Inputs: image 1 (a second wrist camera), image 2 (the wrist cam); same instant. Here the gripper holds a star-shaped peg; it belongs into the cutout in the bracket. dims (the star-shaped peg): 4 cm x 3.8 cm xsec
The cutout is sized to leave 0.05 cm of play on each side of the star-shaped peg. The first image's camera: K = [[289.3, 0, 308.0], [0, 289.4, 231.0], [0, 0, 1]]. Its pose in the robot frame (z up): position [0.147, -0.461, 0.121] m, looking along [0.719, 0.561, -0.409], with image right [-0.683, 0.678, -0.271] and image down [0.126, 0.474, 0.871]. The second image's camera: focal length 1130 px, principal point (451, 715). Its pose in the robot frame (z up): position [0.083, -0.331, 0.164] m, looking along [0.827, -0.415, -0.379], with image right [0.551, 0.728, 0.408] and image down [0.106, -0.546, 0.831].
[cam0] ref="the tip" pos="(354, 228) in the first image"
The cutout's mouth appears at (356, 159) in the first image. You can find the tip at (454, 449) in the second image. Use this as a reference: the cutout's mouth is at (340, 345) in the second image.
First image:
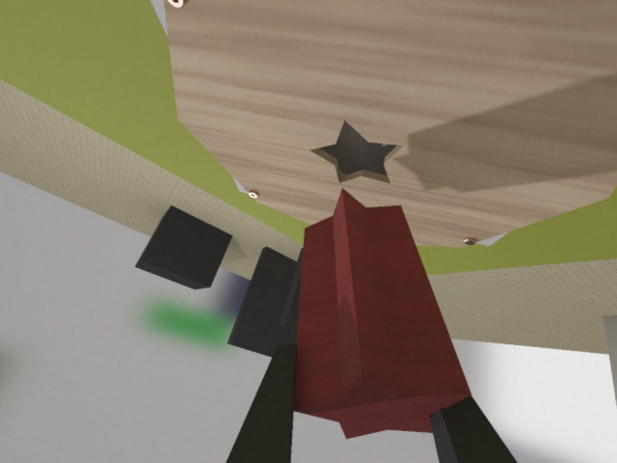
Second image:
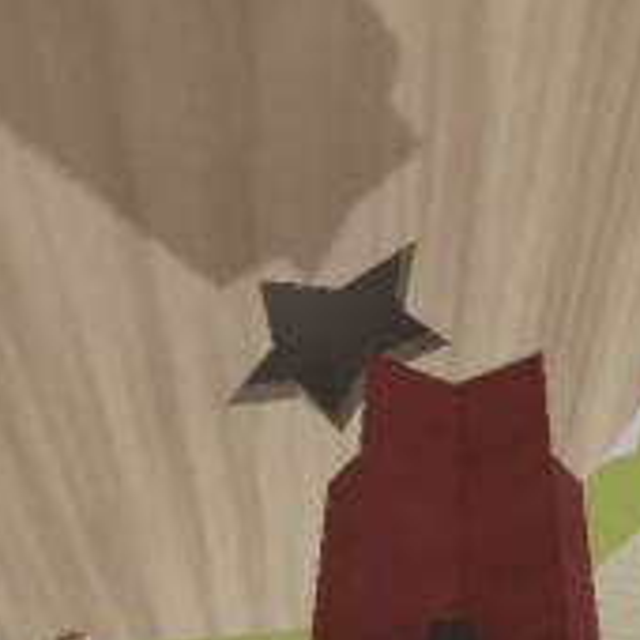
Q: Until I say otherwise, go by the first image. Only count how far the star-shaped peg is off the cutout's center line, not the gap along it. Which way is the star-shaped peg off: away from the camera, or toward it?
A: away
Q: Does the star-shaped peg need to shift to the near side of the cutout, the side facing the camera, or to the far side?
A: near
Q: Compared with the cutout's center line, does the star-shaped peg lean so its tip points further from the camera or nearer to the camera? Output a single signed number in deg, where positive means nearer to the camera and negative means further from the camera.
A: -26
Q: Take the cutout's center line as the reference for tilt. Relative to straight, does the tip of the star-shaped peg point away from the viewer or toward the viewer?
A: away
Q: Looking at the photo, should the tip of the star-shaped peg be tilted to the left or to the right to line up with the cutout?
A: To the right.
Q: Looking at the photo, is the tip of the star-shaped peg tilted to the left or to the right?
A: To the left.
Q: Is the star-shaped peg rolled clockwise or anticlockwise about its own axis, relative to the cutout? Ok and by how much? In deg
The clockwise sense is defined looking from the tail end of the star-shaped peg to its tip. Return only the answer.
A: anticlockwise, 2°
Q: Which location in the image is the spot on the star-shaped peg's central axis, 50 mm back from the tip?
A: (369, 338)
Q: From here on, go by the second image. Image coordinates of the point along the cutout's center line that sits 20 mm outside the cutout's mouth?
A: (386, 433)
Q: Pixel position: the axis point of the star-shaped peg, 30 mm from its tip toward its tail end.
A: (455, 585)
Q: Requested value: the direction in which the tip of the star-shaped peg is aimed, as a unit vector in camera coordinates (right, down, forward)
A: [0.00, -0.77, 0.64]
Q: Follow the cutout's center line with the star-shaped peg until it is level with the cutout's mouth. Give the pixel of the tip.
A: (376, 307)
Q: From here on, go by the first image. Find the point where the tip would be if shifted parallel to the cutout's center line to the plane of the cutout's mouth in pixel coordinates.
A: (368, 170)
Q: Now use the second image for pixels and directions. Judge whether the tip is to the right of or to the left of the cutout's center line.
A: right
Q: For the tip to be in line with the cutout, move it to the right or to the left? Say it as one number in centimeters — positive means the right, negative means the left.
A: -0.8
